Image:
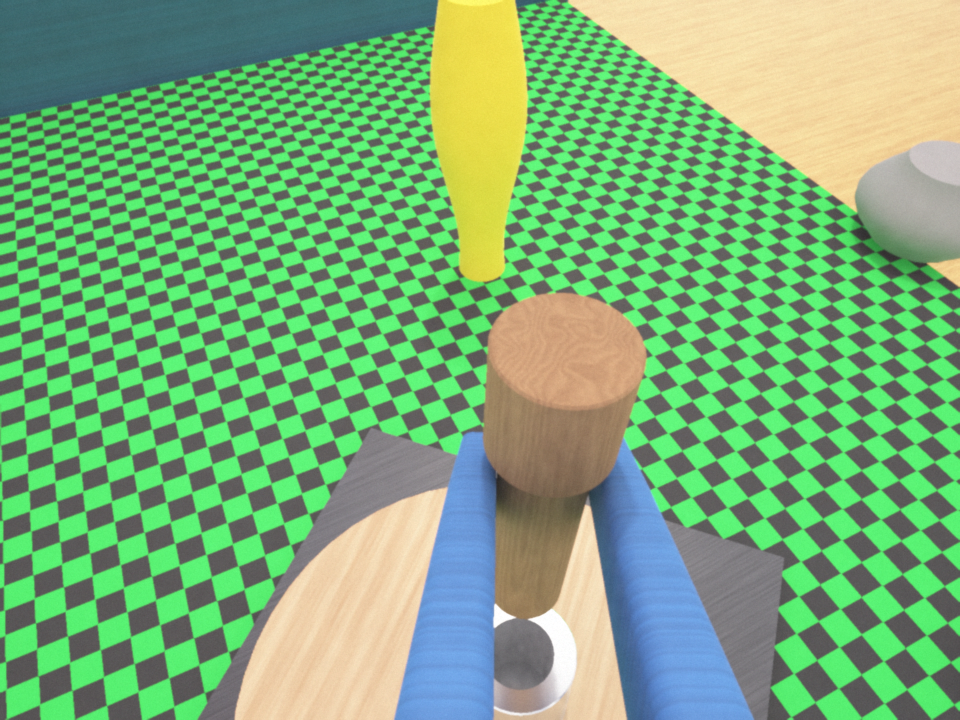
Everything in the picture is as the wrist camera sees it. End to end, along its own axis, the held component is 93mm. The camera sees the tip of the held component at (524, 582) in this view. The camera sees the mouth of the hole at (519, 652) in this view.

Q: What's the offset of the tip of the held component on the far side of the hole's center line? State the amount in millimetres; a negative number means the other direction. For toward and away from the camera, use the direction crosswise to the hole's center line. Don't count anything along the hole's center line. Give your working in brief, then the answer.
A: Lower end at (524, 582), hole at (519, 652)
Gap along the axis ≈ 26.6 mm
Pushed straight in, it lands at (521, 620)
Its miss has a component of 32.0 px to the far side
Scale that way ≈ 3.45 px/mm
Offset = 32.0 / 3.45 = 9.3 mm
Final answer: 9.3
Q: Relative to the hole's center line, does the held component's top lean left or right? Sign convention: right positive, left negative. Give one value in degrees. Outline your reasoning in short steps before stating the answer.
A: Lower end at (524, 582)
50 mm back along its center line: (542, 483)
If it were straight, that would be at (531, 483)
The difference has a component of 11.1 px right
At about 4.7 px/mm, that's 11.1 / 4.7 = 2.4 mm
Its top leans asin(2.4 / 50) = 3° that way, so its lower end points left
Final answer: 3
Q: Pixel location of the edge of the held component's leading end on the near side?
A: (521, 619)
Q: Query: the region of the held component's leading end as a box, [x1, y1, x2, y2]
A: [487, 548, 560, 619]
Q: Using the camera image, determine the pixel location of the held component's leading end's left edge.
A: (487, 578)
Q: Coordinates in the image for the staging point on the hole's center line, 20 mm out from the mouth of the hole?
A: (521, 626)
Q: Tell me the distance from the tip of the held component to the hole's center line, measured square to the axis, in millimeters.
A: 9.3
